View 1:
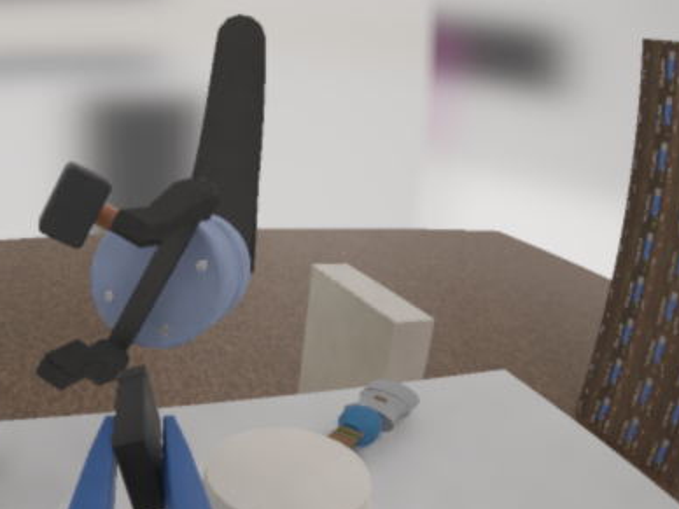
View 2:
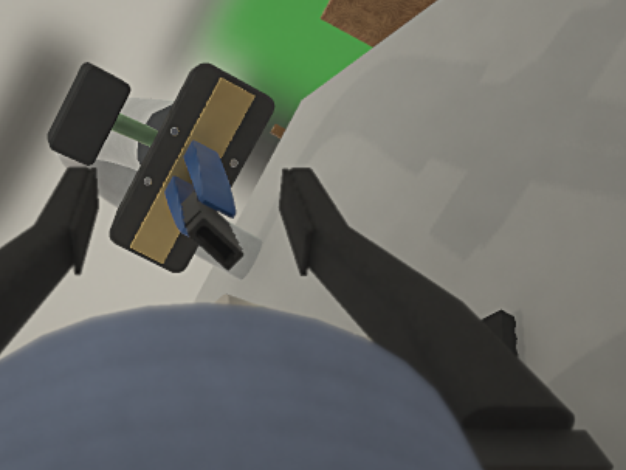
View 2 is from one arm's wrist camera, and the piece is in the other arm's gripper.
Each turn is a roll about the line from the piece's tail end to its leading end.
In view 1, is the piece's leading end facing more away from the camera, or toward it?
Away
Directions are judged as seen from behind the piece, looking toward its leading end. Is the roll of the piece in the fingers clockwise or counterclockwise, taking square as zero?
Counterclockwise
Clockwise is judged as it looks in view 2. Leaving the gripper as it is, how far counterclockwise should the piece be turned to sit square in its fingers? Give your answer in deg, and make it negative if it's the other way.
15
